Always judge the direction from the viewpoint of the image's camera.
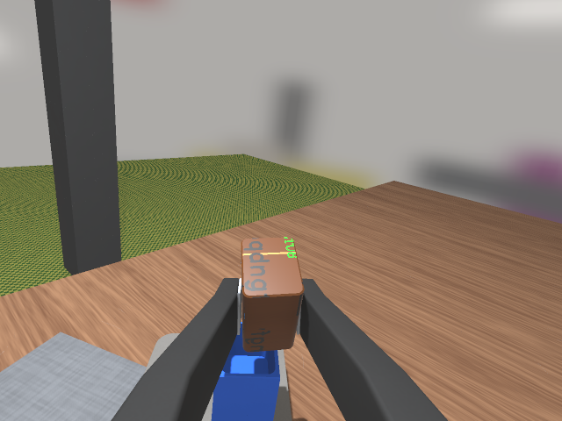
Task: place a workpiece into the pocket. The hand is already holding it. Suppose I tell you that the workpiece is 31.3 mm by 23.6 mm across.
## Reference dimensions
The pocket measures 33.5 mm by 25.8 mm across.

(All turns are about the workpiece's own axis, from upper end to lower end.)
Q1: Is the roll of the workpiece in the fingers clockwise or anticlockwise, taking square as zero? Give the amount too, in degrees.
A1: 4 degrees anticlockwise
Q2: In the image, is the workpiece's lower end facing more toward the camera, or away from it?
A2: away
